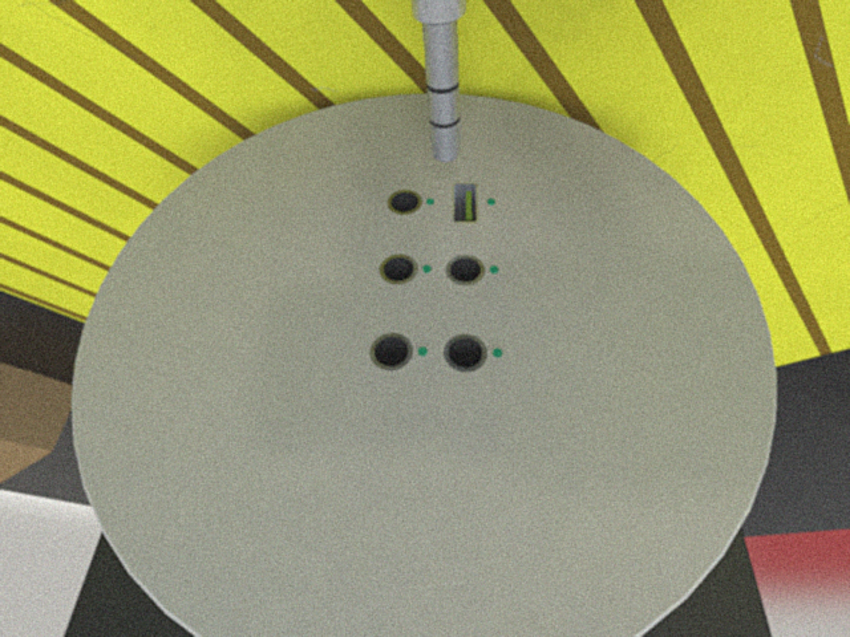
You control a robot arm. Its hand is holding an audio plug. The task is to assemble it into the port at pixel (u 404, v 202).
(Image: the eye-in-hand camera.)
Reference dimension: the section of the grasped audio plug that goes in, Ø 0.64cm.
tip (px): [446, 156]
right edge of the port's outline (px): [418, 201]
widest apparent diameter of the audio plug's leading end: 20 px
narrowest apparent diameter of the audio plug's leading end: 12 px
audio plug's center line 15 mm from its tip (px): [443, 92]
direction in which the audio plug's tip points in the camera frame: [0.08, 0.59, 0.80]
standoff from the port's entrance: 12 mm
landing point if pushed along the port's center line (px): [446, 194]
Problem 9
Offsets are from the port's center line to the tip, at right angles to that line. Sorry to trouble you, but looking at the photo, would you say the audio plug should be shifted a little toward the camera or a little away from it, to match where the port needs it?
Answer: toward
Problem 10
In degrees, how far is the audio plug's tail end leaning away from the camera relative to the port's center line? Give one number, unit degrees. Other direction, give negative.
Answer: 3
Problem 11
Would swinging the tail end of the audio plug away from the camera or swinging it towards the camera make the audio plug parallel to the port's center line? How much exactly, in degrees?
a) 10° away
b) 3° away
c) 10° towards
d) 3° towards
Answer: d
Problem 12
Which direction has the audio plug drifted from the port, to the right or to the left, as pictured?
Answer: It has drifted to the right.
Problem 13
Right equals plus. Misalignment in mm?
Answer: 10 mm
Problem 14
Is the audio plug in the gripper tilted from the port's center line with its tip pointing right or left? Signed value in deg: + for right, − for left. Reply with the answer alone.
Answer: 2
